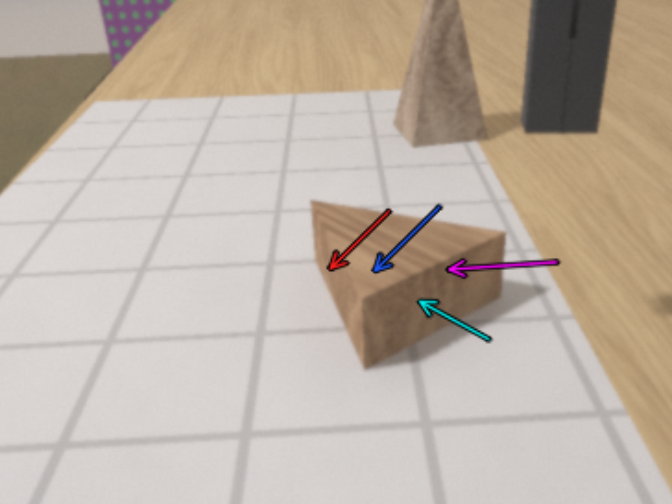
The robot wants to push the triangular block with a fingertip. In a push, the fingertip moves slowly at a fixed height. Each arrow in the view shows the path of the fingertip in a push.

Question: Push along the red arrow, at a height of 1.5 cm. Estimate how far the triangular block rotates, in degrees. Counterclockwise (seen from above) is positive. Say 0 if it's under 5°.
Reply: 45
